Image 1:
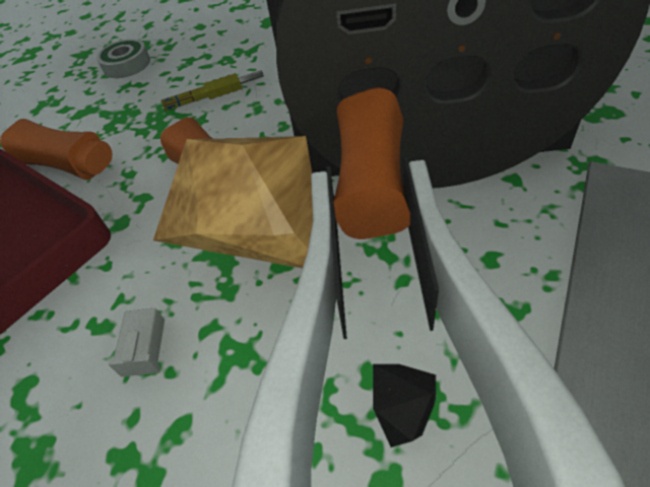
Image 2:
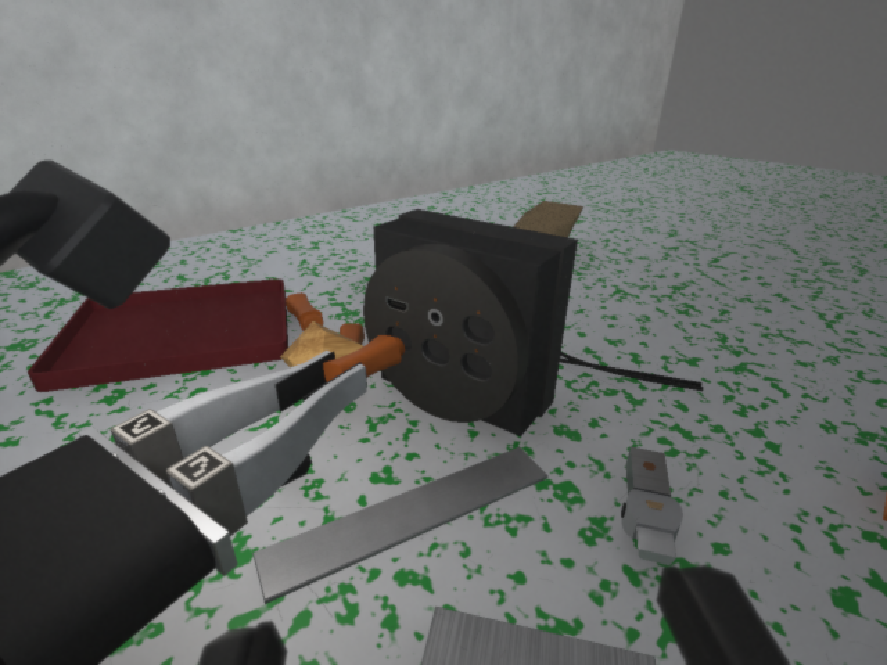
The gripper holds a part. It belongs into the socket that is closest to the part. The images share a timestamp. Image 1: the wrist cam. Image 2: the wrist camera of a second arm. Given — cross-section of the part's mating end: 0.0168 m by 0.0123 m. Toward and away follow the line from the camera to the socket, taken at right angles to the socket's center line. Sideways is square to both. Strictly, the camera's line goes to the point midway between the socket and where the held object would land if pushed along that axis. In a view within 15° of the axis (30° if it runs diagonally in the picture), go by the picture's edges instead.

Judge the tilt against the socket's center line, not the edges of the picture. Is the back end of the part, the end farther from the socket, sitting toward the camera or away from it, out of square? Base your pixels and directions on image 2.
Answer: Away from it
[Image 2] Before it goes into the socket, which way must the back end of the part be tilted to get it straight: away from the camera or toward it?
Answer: The back end must be tilted 4.5° toward the camera.
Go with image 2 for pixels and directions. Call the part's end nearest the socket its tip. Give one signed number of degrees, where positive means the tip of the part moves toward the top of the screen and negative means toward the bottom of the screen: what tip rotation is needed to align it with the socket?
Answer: 3.4
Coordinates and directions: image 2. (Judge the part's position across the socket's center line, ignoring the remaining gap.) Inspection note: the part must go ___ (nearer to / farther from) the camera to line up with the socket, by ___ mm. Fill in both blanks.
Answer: Nearer to, 2.6 mm
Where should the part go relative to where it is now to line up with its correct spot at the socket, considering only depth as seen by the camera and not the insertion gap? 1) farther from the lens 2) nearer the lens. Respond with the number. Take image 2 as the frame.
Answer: 2
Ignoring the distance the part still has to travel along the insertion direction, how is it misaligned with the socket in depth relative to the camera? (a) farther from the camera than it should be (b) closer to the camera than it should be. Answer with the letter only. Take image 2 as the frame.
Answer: a
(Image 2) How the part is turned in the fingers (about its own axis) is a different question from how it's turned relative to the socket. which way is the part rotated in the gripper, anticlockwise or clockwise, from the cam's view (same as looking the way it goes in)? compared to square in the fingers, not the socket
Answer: anticlockwise
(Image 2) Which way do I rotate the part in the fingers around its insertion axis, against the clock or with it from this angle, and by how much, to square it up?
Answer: With the clock, 15.1°
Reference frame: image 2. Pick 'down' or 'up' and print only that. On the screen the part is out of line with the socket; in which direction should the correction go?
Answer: up
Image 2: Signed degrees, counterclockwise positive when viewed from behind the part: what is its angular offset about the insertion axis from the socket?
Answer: +15.1
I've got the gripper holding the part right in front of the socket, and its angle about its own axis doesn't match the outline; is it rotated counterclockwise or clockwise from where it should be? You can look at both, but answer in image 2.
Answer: It's rotated 15.1° counterclockwise from where it should be.
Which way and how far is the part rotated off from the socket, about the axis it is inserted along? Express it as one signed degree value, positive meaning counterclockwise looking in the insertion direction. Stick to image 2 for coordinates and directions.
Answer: +15.1°
